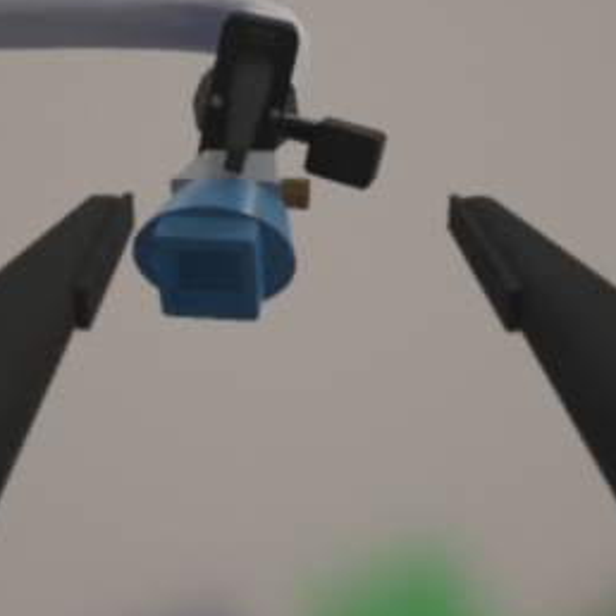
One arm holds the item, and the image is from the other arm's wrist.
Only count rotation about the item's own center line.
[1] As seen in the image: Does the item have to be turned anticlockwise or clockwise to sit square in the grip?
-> Clockwise
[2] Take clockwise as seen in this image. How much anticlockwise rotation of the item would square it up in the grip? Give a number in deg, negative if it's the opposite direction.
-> -12.9
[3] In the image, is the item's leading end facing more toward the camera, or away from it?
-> Toward
